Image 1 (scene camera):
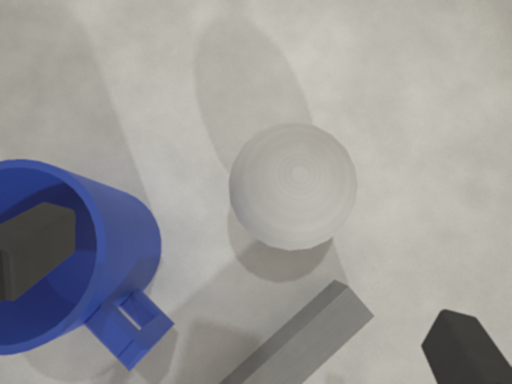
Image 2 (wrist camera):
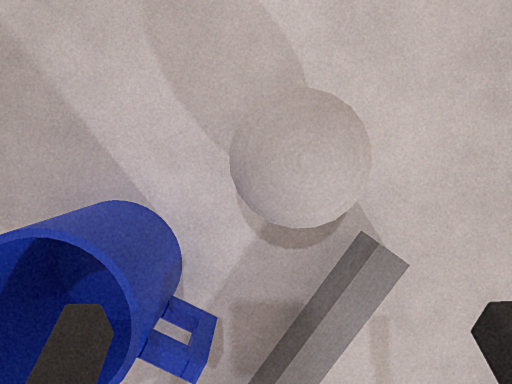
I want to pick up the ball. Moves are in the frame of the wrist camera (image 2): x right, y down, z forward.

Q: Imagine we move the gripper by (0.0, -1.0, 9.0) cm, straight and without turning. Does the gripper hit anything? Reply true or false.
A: true
